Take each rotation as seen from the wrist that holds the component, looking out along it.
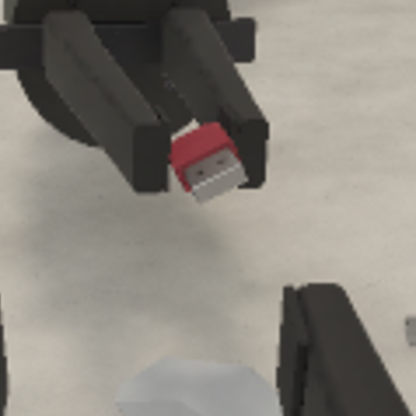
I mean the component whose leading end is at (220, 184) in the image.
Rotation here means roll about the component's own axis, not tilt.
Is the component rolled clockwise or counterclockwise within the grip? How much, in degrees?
clockwise, 26 deg
